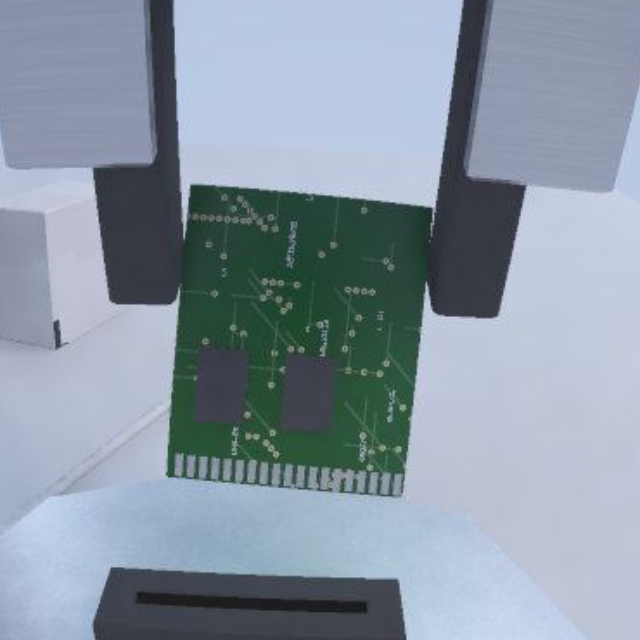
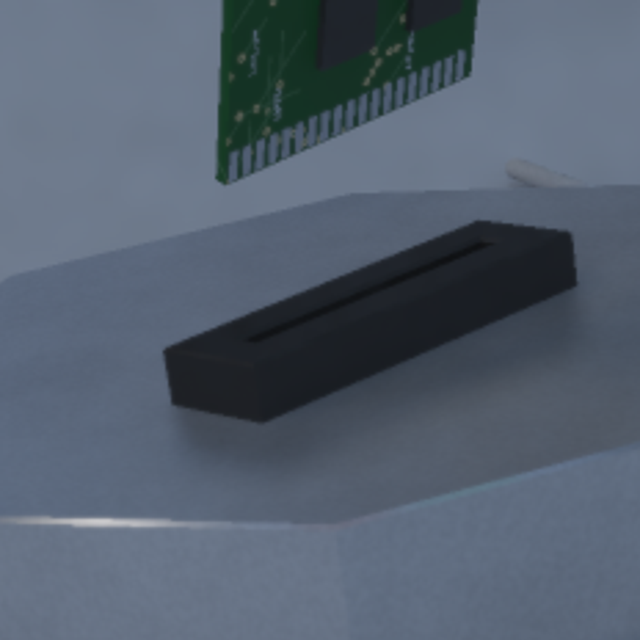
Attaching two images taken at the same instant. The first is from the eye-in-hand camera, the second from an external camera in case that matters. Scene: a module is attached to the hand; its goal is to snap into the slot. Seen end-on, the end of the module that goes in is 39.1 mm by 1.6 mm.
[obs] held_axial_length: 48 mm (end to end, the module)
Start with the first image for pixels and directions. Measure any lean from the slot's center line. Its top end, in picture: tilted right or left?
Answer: right
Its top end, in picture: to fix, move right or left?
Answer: left
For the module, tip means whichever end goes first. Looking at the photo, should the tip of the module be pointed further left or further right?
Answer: It should be pointed further right.
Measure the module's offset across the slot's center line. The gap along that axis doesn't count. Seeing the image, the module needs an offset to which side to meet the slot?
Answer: The left
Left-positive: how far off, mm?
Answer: -6 mm
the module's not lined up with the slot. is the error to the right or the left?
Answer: to the right
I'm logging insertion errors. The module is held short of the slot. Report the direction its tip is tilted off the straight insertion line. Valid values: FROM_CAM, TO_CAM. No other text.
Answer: TO_CAM
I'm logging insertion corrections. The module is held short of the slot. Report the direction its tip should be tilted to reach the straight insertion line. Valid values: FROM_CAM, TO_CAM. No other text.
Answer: FROM_CAM
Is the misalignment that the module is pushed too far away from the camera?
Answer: Yes
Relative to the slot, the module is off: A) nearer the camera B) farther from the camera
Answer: B
